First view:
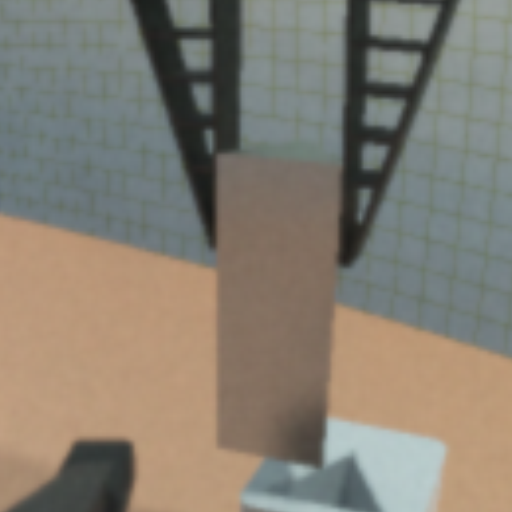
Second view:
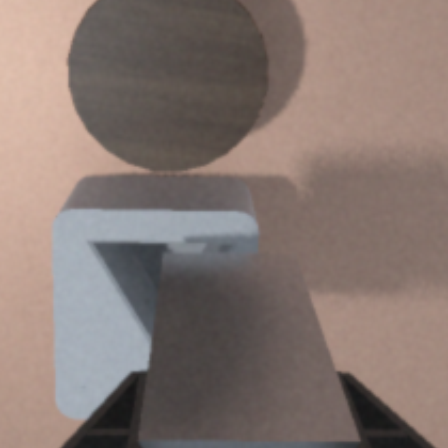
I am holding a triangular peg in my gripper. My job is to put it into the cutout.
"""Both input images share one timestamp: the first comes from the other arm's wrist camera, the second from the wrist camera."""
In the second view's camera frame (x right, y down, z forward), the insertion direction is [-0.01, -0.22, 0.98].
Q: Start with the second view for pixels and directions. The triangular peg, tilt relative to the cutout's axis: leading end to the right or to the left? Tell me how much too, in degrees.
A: 0°
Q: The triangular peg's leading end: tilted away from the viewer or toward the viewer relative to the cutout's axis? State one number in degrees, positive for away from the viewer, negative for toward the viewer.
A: 0
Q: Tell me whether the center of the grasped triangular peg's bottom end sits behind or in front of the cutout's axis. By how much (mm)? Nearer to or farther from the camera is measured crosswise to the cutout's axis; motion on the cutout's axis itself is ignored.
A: 3.5 mm in front
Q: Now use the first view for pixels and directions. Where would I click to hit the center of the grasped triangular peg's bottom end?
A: [279, 443]
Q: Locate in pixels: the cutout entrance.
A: [334, 485]
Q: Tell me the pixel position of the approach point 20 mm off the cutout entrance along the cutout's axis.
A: [339, 430]
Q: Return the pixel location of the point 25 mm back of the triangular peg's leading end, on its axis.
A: [282, 371]
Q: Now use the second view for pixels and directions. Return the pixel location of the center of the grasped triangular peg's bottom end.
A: [228, 289]
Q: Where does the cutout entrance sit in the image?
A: [162, 282]
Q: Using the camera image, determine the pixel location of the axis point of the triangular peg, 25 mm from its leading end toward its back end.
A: [232, 327]
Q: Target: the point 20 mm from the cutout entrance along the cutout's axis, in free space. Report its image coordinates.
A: [159, 310]
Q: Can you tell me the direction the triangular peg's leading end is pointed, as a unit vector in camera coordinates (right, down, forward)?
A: [-0.01, -0.22, 0.98]
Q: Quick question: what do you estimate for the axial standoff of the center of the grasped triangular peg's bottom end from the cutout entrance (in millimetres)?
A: 13.4
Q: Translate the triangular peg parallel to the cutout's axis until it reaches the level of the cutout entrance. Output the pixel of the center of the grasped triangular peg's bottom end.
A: [227, 271]
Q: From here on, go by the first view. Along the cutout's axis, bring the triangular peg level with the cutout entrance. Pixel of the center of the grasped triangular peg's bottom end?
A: [278, 479]
